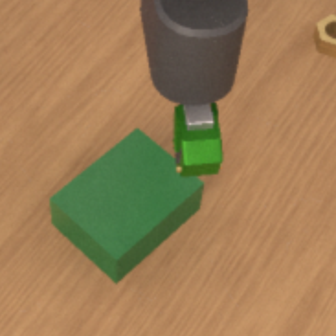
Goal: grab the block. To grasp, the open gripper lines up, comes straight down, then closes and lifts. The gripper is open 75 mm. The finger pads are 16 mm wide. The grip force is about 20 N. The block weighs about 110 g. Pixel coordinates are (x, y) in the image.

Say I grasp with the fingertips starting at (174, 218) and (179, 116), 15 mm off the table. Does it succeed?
No.
